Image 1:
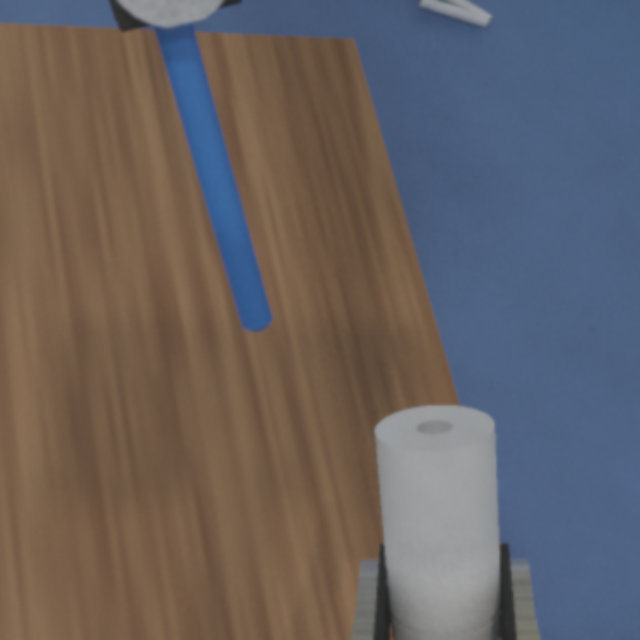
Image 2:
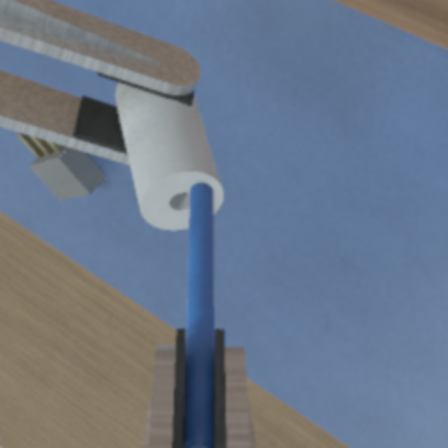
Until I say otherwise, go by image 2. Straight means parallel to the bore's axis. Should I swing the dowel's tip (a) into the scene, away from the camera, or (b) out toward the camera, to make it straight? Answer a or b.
b
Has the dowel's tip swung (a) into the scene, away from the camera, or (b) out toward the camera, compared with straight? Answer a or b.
a
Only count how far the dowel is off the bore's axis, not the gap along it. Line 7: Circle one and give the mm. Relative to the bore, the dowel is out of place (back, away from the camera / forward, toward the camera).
Forward, toward the camera, 22.4 mm
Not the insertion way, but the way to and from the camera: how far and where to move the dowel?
22.4 mm farther from the camera
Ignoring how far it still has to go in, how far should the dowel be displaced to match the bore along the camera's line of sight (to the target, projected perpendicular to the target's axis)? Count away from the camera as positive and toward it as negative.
+22.4 mm
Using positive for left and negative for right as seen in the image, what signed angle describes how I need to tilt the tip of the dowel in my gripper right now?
10°
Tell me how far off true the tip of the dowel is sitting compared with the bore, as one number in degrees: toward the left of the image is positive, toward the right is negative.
-10°
